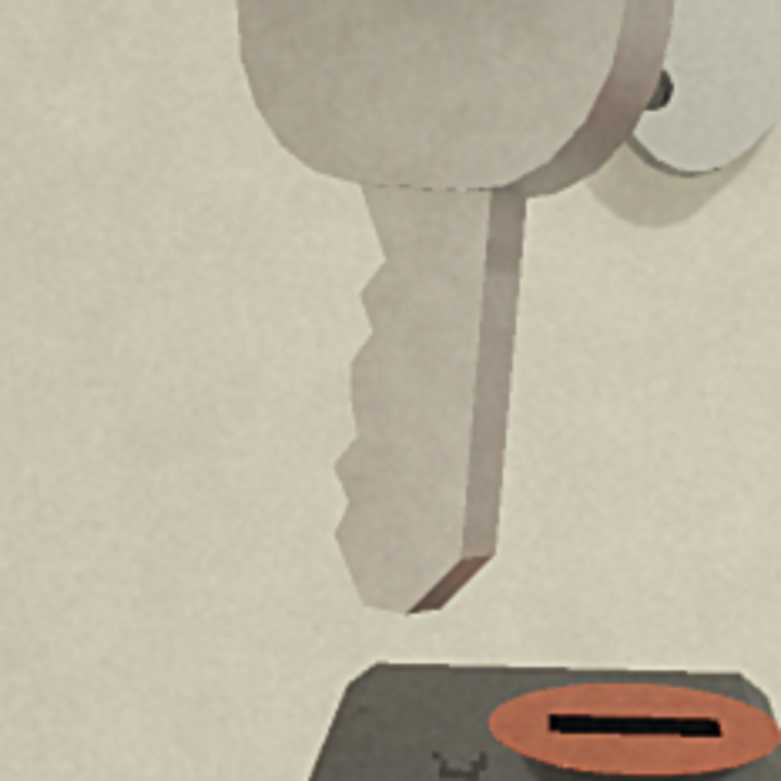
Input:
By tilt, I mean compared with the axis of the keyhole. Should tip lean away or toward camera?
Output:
away
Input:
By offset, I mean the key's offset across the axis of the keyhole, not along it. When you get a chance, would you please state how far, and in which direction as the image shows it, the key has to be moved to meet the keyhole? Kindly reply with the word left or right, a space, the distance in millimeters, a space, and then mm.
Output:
right 11.1 mm
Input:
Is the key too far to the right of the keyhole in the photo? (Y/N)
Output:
N
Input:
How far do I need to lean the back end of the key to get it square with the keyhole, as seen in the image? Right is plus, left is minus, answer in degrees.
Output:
-4°
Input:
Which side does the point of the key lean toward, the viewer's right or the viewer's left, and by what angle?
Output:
The viewer's left, 4°
